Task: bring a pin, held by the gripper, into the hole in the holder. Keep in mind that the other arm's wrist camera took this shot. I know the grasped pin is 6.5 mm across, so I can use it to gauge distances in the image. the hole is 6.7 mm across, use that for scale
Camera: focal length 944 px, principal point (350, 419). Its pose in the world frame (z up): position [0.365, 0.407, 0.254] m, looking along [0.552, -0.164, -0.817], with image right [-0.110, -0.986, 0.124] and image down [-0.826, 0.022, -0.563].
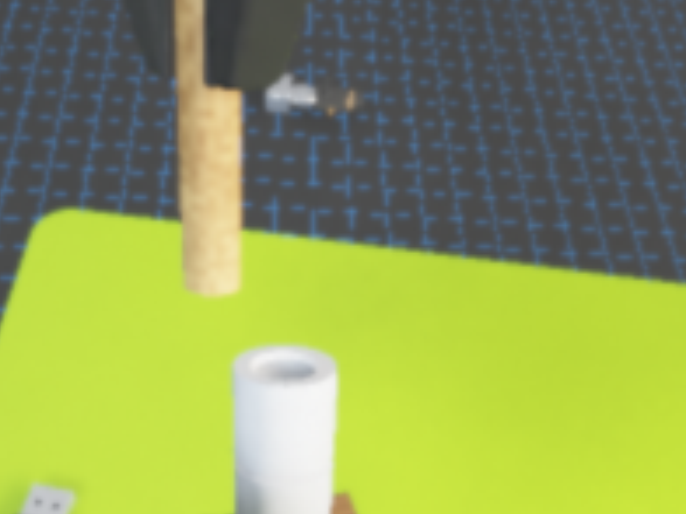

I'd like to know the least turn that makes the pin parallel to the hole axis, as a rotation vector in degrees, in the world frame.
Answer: [0, 0, 0]
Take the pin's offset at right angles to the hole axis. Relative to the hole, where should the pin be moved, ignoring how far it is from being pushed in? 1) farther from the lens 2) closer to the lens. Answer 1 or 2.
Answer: 2
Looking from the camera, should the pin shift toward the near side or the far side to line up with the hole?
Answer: Near side
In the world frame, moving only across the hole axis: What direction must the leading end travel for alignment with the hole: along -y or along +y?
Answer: -y
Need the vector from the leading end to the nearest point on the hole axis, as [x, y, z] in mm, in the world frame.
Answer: [-7.9, -7.7, 4.4]
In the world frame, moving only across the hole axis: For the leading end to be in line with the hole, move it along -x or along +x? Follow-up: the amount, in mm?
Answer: -x, 7.9 mm
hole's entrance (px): (285, 365)
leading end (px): (211, 285)
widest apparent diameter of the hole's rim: 60 px
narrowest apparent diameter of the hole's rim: 24 px
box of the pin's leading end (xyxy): [183, 276, 240, 295]
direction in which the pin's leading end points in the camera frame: [-0.05, 0.89, 0.45]
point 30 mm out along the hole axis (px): (291, 82)
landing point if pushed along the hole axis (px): (212, 335)
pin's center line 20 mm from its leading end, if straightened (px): (209, 105)
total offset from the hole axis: 11.9 mm
